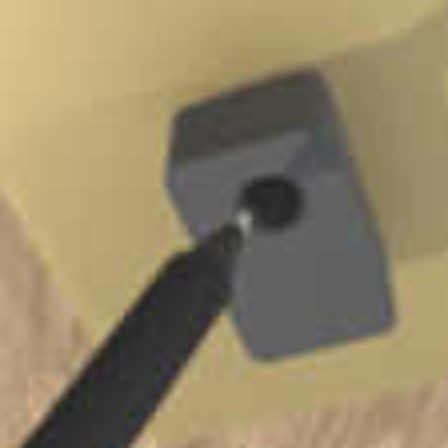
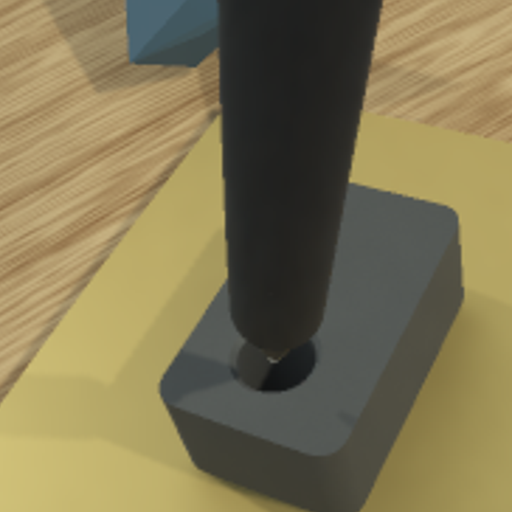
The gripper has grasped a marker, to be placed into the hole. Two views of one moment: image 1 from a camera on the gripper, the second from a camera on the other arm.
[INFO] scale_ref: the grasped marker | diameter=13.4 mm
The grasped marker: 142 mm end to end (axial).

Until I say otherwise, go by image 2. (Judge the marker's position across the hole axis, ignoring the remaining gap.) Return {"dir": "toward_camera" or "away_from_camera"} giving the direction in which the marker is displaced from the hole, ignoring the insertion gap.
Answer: {"dir": "toward_camera"}
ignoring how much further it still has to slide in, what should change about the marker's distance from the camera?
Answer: make it farther
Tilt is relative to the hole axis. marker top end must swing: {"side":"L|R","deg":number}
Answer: {"side":"L","deg":6}
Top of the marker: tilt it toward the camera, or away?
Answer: Away
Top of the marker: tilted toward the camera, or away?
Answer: Toward
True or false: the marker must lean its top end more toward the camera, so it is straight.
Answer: False
